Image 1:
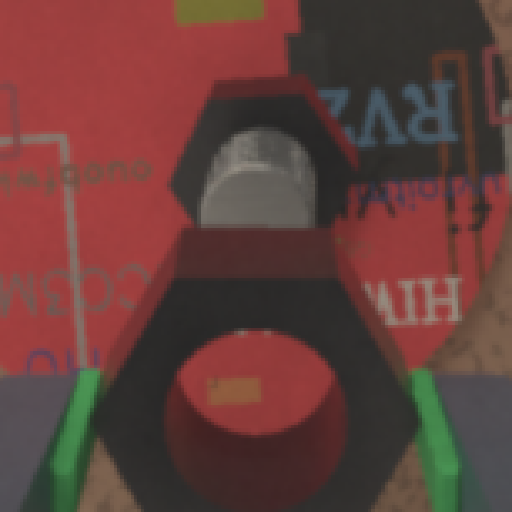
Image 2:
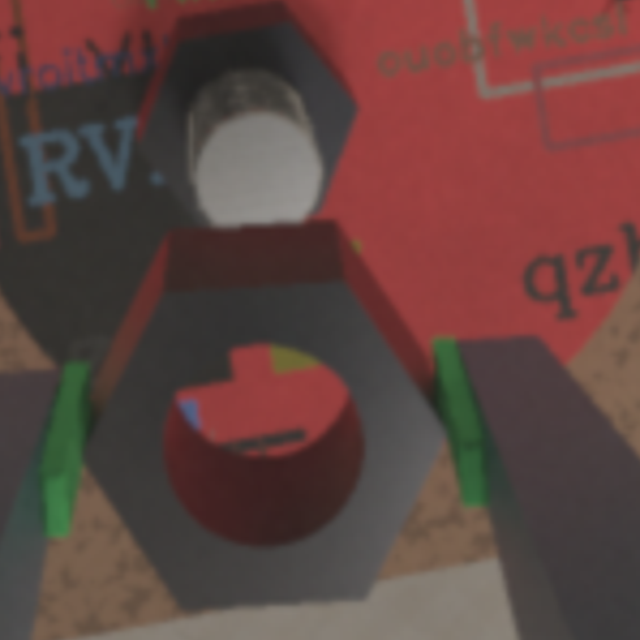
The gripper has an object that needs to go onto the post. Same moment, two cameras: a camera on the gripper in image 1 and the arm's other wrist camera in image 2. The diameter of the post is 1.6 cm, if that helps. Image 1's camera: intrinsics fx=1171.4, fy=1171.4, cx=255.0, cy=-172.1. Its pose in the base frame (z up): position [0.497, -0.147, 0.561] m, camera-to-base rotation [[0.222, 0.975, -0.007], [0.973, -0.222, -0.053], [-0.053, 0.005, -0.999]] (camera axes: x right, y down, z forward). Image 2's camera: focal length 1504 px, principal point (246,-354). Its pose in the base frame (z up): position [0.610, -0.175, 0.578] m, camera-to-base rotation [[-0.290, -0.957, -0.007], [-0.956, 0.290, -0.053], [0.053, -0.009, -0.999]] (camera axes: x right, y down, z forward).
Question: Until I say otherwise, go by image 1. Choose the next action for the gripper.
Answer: Tilt the object's back end 3 degrees to the left, pivoting on its leading end. Shift the object 2.1 mm to the left and 1.9 mm further from the camera. Then guide it straight on.
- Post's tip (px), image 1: (255,220)
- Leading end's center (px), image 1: (255,353)
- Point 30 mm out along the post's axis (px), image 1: (241,311)
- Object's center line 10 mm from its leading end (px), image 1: (255,402)
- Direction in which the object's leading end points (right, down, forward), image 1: [0.00, 0.00, 1.00]
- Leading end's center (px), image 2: (262,365)
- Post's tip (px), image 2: (257,177)
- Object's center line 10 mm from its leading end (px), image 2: (263,423)
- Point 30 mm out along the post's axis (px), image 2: (275,281)
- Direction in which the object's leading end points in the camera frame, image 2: [0.00, 0.00, 1.00]
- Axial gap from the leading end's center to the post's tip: 43.8 mm
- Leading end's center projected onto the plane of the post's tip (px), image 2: (238,192)
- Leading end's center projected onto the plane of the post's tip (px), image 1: (272,209)
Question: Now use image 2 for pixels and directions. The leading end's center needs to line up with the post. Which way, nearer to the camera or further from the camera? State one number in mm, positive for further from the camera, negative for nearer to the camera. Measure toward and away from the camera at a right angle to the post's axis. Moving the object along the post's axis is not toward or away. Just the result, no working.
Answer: -1.4
